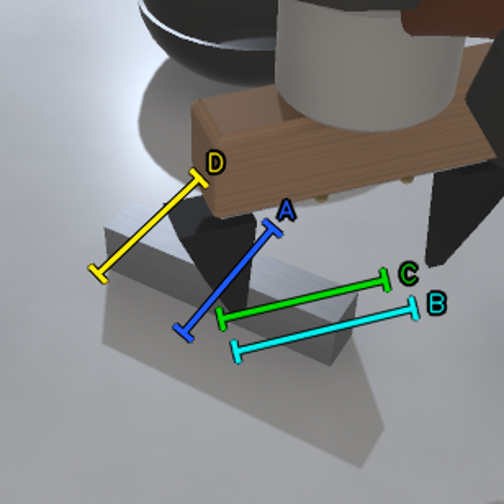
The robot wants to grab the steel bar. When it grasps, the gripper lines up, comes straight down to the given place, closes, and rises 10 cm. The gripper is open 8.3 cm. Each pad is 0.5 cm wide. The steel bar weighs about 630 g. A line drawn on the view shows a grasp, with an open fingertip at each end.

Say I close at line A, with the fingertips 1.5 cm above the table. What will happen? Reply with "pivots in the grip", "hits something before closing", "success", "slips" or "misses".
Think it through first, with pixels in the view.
Open fingertips: (183, 332) and (272, 228)
Way in: clear.
The fingers overlap it by 1.4 cm from their tips.
Width at the pads: 2.2 cm
Once gripped, the pads press on it head-on.
Weight: about 630 g
Center of mass: (225, 279), 0.2 cm horizontally from the middle of where it's gripped
The pads can hold that.
Answer: success
